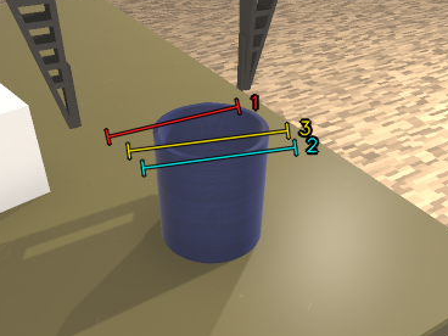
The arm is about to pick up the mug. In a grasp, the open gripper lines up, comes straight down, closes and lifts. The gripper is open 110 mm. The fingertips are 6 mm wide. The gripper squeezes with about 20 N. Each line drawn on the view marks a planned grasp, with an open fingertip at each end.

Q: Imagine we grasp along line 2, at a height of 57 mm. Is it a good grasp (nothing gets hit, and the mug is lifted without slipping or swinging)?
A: Yes.
